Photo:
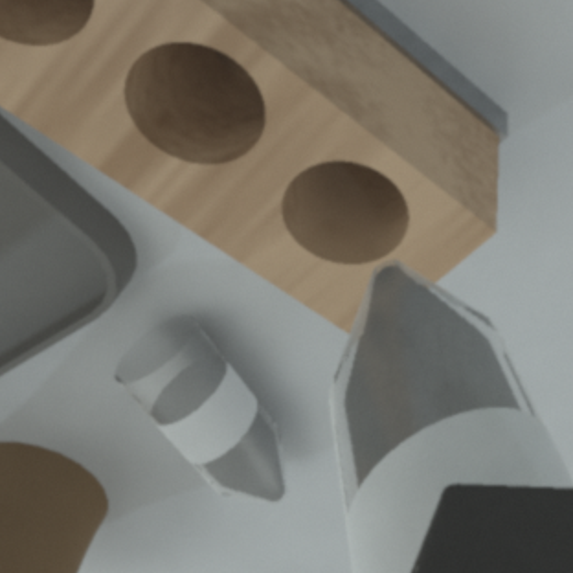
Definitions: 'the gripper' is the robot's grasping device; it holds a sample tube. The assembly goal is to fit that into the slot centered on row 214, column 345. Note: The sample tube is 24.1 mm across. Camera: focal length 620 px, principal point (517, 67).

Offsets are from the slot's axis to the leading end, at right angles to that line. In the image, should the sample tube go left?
Yes

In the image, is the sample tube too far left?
No

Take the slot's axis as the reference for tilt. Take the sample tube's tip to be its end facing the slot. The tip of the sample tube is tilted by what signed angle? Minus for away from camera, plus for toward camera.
-8°

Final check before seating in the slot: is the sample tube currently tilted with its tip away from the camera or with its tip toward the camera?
It is tilted with its tip 8° away from the camera.

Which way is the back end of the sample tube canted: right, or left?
It's canted right.

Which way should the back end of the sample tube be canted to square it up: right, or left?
It should be canted left.

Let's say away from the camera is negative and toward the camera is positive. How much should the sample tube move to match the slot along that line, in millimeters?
-7.2 mm
